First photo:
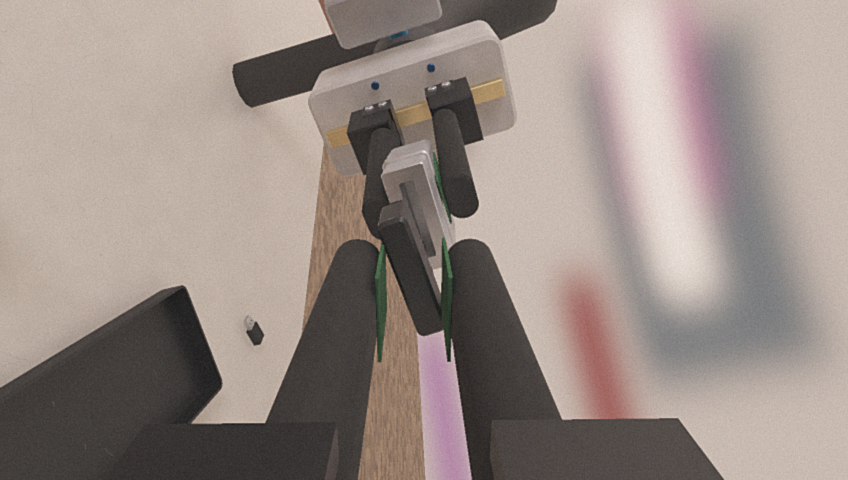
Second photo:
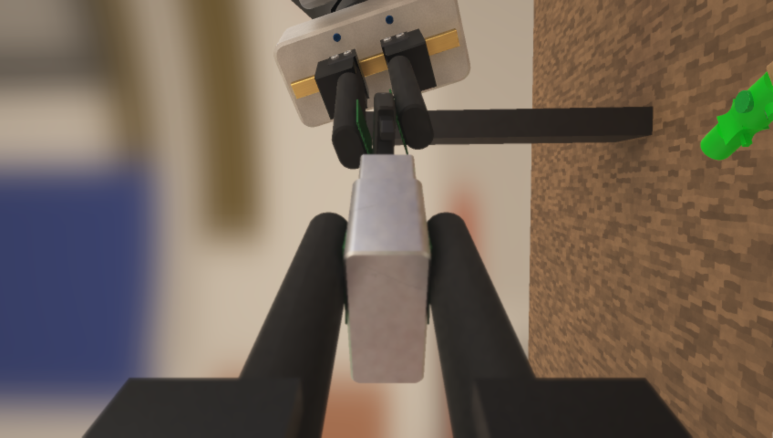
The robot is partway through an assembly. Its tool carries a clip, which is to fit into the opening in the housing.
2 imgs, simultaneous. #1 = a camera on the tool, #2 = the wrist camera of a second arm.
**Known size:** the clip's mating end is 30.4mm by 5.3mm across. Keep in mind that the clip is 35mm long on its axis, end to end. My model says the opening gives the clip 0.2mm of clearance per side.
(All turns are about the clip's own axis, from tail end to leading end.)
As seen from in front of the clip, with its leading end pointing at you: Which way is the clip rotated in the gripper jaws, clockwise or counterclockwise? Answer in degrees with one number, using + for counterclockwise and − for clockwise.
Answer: -19
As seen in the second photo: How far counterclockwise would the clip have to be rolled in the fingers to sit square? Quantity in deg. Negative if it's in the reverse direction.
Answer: 19
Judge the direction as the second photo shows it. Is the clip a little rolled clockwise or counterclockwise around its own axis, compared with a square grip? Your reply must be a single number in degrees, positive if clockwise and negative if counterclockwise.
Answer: 19
